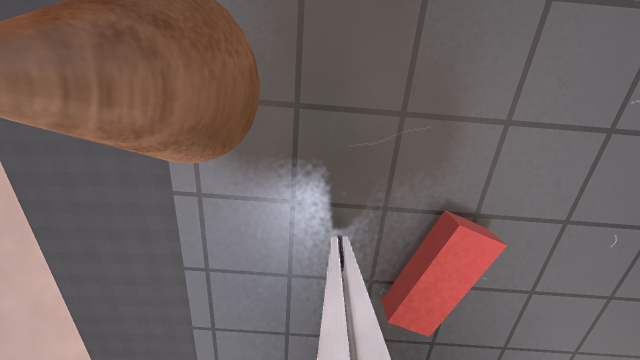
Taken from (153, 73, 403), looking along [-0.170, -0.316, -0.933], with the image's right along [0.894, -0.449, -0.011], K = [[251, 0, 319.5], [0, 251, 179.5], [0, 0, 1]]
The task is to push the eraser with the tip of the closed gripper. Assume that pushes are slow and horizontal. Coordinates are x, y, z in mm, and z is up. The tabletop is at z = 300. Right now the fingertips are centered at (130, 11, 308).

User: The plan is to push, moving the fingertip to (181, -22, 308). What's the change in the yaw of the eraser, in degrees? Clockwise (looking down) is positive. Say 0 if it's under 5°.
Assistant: 36

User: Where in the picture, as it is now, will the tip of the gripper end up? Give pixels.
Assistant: (472, 254)

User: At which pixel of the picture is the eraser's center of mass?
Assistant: (436, 276)

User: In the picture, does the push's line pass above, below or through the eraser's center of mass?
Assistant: Above it

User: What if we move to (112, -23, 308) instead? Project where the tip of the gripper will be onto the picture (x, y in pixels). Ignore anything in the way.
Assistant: (334, 306)

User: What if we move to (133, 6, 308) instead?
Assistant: (349, 246)
